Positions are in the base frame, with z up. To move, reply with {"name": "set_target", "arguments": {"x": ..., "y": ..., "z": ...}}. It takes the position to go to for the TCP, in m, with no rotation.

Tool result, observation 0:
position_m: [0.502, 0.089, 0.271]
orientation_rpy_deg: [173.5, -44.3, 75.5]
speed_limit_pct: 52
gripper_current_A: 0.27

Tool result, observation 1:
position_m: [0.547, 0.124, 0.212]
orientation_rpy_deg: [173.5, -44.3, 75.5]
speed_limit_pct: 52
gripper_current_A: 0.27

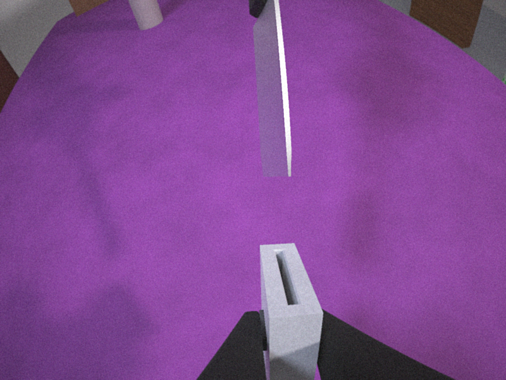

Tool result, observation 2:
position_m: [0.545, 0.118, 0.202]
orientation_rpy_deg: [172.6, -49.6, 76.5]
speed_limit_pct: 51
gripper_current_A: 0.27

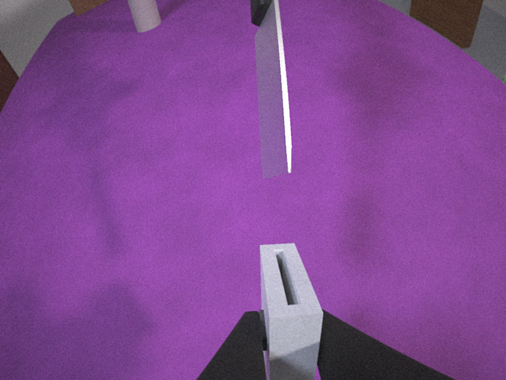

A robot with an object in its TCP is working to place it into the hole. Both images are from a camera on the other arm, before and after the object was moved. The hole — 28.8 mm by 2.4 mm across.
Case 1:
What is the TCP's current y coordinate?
0.118 m
